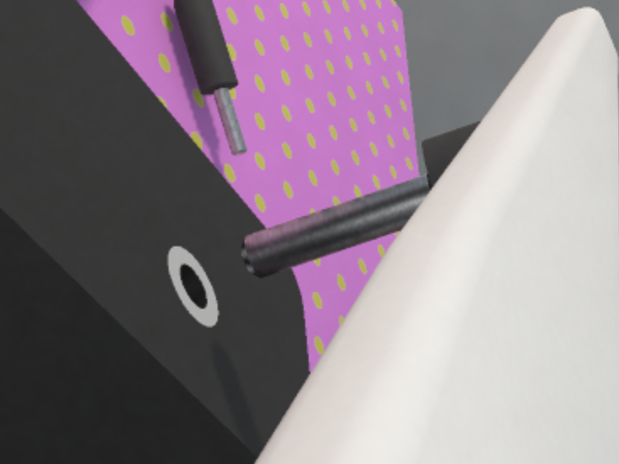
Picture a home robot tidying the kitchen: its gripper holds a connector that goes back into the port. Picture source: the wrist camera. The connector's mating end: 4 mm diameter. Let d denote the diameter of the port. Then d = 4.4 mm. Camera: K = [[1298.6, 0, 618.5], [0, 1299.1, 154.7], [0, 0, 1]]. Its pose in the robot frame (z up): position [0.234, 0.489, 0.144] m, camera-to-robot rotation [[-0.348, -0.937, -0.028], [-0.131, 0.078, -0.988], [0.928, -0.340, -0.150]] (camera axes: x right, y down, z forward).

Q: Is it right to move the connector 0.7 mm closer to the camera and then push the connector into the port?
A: No. Tilt the connector's tail end 7 degrees up in the image and 3 degrees closer to the camera, pivoting on its tip. Then make that move, and slide it straight in.

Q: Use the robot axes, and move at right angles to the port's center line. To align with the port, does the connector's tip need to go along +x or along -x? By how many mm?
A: -x, 0.1 mm

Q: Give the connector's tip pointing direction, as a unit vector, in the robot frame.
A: [0.03, 0.16, -0.99]

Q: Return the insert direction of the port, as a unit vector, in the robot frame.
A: [-0.09, 0.11, -0.99]
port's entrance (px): (193, 286)
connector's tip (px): (248, 258)
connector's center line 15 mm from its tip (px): (409, 203)
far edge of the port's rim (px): (201, 282)
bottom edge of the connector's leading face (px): (253, 273)
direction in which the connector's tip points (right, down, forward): [-0.95, 0.32, -0.01]
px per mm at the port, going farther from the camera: 4.4
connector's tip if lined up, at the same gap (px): (245, 261)
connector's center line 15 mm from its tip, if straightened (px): (400, 186)
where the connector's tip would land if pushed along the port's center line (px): (195, 284)
